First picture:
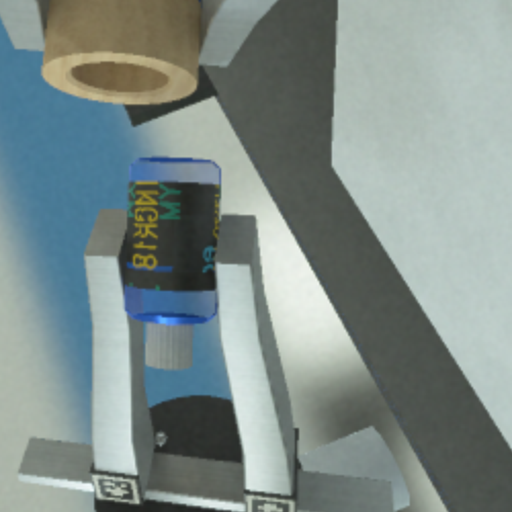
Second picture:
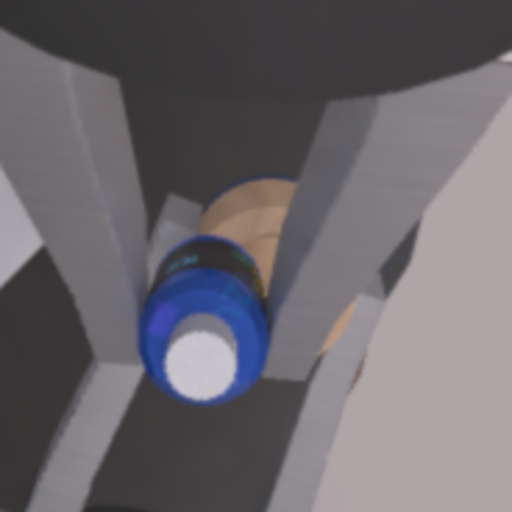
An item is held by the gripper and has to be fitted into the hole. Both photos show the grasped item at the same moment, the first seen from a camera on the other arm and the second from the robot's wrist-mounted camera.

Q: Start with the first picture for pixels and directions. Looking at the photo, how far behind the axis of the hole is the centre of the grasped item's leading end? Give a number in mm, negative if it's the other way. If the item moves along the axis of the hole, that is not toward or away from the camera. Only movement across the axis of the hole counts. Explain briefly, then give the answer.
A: The first picture: leading end at (175, 160), hole at (119, 81)
The second picture: leading end at (208, 290), hole at (271, 292)
Let g be the gap along the axis, d the offset away from the first picture's camera, and s the offset to the right in the first picture
s ≈ 16.7 mm
In the first picture it looks 20.0 mm out along the axis: 0.95 g + 0.32 d - 0.01 s = 20.0
In the second picture it looks -1.5 mm out along the axis: 0.38 g - 0.86 d - 0.34 s = -1.5
Solving: g = 19.9 mm, d = 3.9 mm
=> 3.9
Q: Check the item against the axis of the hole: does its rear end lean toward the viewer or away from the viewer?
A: away
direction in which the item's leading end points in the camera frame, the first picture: [0.04, -1.00, 0.09]
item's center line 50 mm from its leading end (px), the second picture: (201, 359)
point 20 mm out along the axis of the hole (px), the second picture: (273, 327)
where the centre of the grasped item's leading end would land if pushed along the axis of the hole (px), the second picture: (211, 257)
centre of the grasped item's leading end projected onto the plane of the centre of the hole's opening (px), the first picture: (179, 90)
